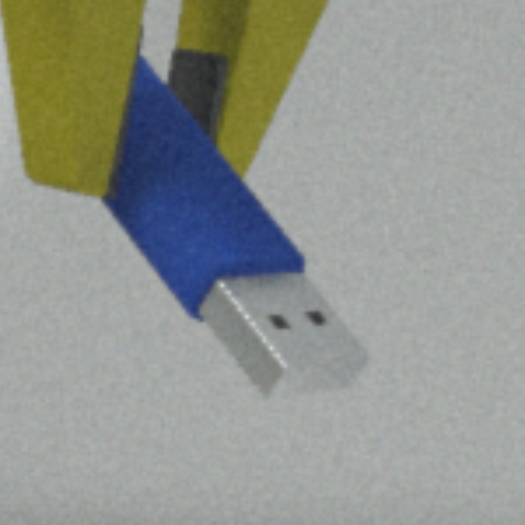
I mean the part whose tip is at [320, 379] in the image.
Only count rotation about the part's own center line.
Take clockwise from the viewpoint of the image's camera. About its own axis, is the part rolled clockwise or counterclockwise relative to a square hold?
Counterclockwise
